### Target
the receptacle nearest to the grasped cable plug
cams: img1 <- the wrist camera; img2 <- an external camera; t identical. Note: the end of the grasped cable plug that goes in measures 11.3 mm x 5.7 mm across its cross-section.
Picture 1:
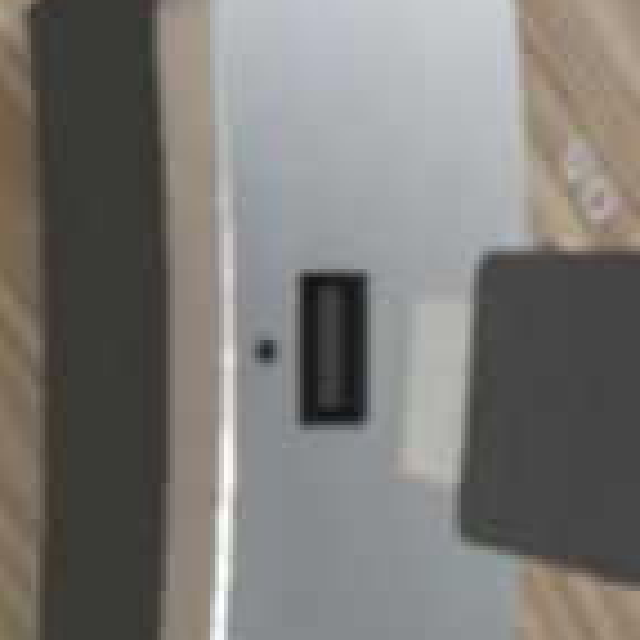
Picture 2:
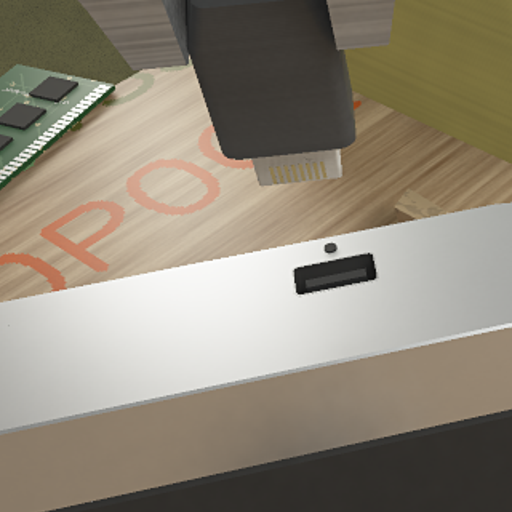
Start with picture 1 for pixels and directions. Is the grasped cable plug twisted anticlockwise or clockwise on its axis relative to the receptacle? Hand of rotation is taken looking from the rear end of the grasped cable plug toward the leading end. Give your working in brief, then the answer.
Across its leading end, its midline runs from (429, 475) to (442, 300)
Matched to the receptacle, that would run from (434, 474) to (436, 300)
So it's rolled about 5° clockwise
Answer: Clockwise
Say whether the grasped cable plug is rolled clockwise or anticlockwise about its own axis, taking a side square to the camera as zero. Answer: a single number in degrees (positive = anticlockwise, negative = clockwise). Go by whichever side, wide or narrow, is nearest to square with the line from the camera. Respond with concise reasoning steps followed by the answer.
Across its leading end, its midline runs from (429, 475) to (442, 300)
Square to the camera, that would run from (426, 474) to (444, 300)
So it's rolled about 2° anticlockwise
Answer: 2
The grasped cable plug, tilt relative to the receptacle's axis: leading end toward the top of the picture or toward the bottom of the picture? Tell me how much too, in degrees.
Down, 4°
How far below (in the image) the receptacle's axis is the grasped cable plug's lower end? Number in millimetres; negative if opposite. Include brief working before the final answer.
Leading end at (436, 388), receptacle at (333, 349)
Gap along the axis ≈ 19.8 mm
Pushed straight in, it lands at (334, 362)
Its miss has a component of 12.9 px toward the bottom of the picture
Scale that way ≈ 13.1 px/mm
Offset = 12.9 / 13.1 = 1.0 mm
Answer: 1.0
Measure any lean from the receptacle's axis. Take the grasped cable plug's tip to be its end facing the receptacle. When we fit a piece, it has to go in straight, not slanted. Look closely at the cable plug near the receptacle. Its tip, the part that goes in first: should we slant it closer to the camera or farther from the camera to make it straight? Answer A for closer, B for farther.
B
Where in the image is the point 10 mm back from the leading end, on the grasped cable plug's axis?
(534, 400)
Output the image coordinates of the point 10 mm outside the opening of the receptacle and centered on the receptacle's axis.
(382, 359)
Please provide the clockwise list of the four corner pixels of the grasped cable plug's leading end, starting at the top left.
(411, 297), (471, 303), (458, 475), (398, 474)
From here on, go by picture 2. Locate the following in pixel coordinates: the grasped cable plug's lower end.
(300, 167)
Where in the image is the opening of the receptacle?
(335, 273)
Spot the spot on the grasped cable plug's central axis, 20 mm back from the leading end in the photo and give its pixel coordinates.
(273, 64)
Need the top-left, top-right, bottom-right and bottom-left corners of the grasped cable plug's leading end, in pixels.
(258, 155), (339, 146), (342, 178), (259, 187)
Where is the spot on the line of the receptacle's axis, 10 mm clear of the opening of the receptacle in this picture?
(321, 221)
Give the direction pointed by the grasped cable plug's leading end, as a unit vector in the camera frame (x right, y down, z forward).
[-0.02, 0.50, 0.86]
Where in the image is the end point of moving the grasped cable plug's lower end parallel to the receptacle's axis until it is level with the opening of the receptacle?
(328, 275)
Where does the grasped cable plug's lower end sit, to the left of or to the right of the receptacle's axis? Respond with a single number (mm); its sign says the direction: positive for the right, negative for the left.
-1.0
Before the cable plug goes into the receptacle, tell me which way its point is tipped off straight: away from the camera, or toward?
Away
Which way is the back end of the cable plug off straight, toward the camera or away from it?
Toward the camera, by 15°.
